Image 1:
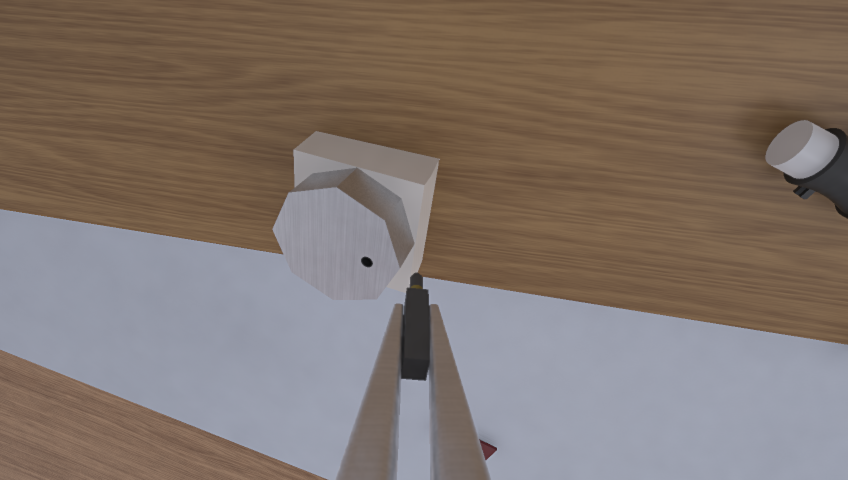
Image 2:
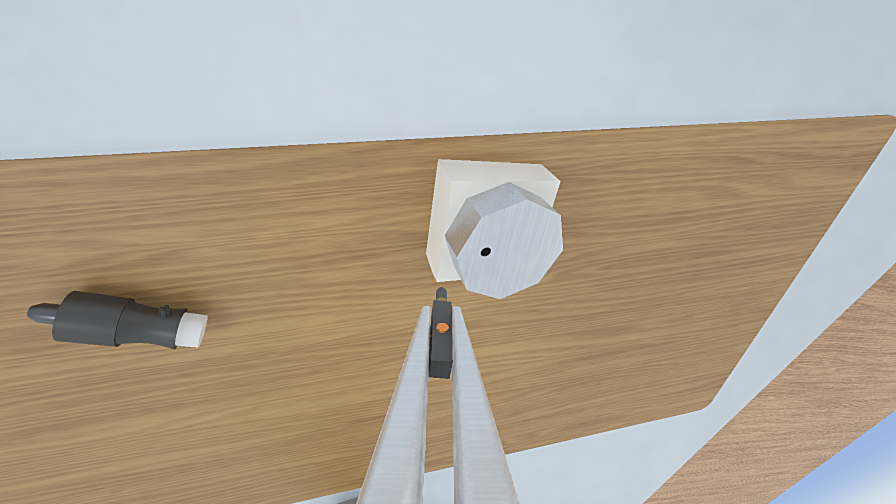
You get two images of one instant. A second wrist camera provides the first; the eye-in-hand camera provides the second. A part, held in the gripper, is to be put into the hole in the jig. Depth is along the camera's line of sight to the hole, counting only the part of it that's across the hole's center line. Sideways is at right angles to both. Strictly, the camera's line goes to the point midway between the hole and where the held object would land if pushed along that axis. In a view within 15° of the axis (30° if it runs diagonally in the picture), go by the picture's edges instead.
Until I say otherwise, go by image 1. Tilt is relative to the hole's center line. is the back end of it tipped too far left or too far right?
right
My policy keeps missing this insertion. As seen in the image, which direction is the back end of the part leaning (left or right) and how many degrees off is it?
Right, 16 degrees
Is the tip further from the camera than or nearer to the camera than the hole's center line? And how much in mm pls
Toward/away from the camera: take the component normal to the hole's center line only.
nearer, 18 mm
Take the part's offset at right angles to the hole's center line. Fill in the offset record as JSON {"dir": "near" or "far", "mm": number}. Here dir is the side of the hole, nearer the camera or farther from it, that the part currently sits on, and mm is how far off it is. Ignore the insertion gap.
{"dir": "near", "mm": 18}
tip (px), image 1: (416, 275)
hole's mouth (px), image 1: (366, 262)
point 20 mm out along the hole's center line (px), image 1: (346, 291)
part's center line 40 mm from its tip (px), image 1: (415, 358)
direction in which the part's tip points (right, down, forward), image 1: [0.00, -0.56, 0.83]
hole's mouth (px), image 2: (485, 252)
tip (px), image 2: (441, 289)
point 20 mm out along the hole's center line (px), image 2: (503, 277)
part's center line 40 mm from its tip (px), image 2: (440, 360)
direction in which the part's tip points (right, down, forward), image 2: [0.00, -0.56, 0.83]
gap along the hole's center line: 12 mm
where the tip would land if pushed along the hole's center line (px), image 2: (434, 273)
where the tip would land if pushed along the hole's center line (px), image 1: (425, 258)
